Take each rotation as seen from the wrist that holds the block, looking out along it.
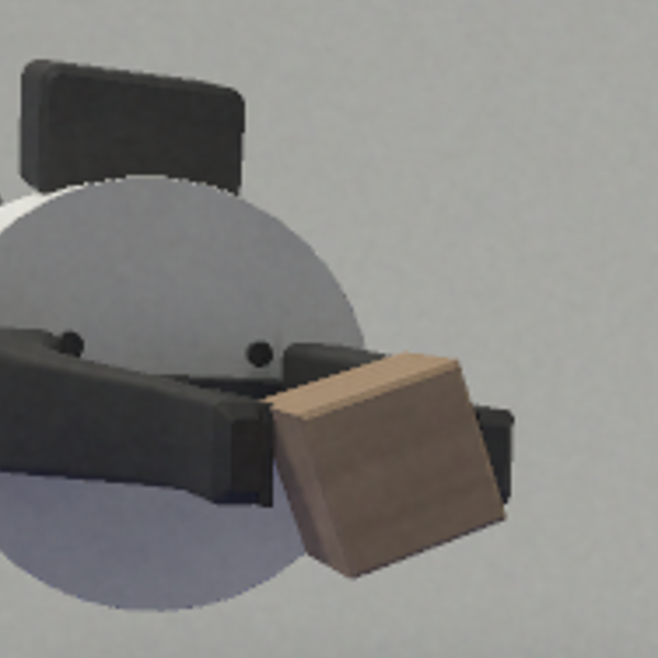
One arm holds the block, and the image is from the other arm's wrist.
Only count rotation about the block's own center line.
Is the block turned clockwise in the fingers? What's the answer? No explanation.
yes
